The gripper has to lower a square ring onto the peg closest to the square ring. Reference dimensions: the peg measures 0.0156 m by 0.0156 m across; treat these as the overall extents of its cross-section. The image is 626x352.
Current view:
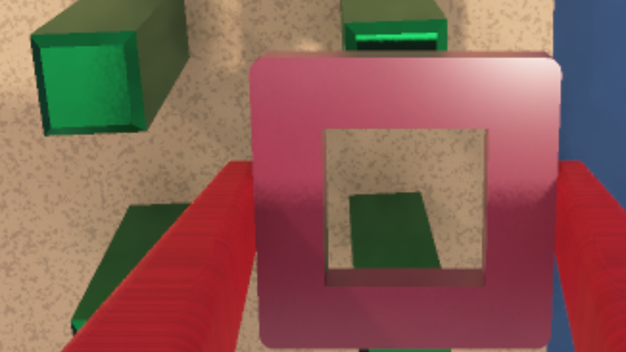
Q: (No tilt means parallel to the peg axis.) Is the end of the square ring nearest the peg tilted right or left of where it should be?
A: right
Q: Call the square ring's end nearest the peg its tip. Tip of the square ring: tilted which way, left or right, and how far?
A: 3° to the right
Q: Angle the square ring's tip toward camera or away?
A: toward
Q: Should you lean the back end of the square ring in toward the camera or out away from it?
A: away
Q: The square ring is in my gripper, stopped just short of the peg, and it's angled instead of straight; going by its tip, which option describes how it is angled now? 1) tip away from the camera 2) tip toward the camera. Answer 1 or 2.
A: 1
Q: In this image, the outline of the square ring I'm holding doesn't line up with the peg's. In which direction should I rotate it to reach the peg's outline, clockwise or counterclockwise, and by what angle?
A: Counterclockwise, 2°.
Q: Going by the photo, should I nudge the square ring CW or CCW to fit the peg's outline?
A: Nudge it 2° CCW.
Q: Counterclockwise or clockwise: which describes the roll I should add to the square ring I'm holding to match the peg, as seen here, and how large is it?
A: Counterclockwise, 2°.
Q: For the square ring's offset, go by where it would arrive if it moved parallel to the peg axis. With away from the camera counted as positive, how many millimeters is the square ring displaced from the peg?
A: 15.8 mm
